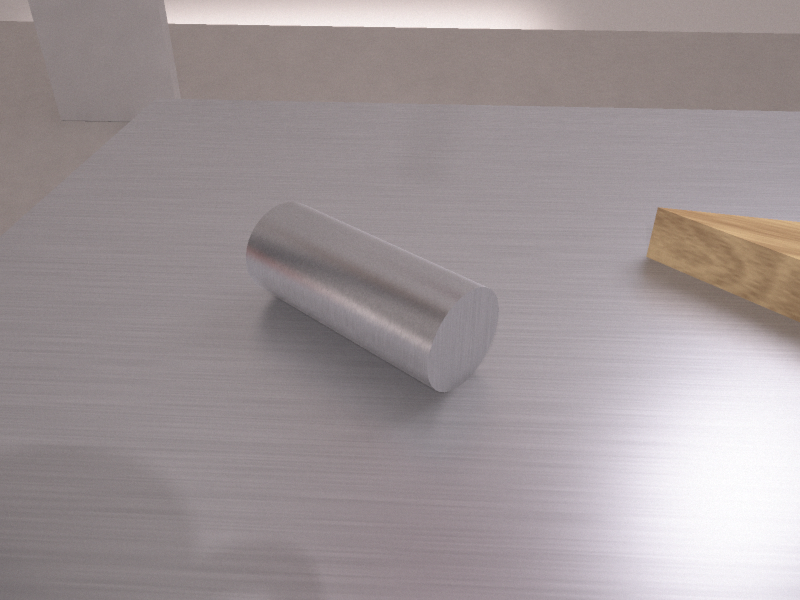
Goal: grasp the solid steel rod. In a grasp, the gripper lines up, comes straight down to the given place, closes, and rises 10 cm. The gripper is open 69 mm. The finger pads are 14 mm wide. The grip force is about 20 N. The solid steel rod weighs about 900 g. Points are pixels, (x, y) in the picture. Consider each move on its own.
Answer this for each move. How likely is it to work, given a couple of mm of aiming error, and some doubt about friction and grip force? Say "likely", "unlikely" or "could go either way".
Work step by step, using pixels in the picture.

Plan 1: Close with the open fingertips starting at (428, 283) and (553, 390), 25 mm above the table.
Way in: a finger hits the solid steel rod at (417, 258).
Answer: unlikely

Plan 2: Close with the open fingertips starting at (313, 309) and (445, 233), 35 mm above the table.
Way in: clear.
The fingers overlap it by 4 mm from their tips.
They meet a corner or a slope.
That's too steep for friction to hold.
Answer: unlikely
